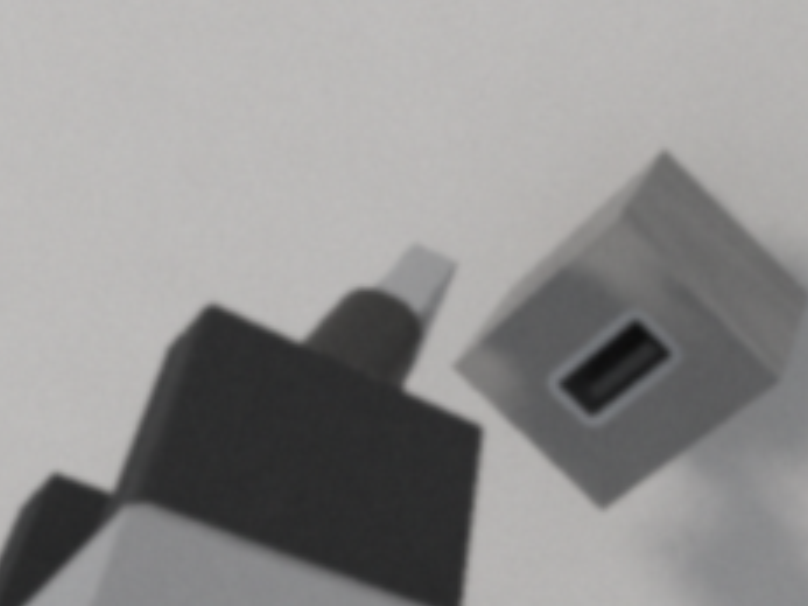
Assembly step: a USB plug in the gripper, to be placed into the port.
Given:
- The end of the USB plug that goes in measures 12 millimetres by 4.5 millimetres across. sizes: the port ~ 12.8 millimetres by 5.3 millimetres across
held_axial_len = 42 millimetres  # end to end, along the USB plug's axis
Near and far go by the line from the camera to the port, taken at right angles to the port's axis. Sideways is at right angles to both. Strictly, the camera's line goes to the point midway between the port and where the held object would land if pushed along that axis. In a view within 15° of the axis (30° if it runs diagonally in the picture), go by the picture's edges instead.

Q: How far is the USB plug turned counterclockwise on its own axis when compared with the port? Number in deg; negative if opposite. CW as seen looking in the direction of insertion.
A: +21

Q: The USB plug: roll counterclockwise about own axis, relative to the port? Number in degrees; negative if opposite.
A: +21

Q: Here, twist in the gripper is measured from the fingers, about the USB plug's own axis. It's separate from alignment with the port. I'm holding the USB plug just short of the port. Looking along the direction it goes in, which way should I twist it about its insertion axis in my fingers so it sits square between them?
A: Clockwise

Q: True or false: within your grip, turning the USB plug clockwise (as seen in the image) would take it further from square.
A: False

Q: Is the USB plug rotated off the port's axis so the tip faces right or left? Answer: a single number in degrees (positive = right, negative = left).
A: -3

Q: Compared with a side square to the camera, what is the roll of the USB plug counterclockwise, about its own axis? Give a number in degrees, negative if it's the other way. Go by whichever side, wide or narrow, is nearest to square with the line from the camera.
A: +14

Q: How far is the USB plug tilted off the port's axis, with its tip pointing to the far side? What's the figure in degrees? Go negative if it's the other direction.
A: +7

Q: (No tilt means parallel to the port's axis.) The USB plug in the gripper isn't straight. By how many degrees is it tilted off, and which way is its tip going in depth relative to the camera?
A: 7°, tip away from the camera
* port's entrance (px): (613, 369)
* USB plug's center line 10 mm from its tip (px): (372, 359)
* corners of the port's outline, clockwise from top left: (554, 383), (636, 316), (675, 353), (592, 419)
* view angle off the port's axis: 39°
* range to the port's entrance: 12.6 cm
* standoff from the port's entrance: 9.5 mm
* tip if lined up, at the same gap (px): (581, 428)
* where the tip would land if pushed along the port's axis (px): (459, 254)
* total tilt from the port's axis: 8°
